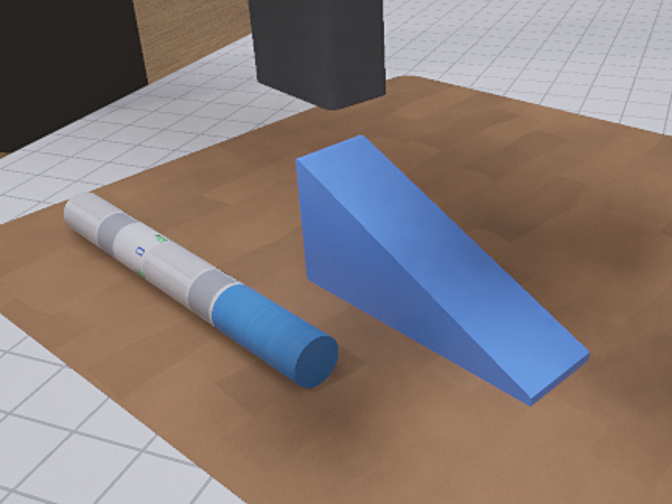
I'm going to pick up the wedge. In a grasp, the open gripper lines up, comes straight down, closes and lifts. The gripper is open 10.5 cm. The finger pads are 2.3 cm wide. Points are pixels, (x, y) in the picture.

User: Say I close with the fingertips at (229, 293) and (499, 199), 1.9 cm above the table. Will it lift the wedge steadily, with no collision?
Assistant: Yes
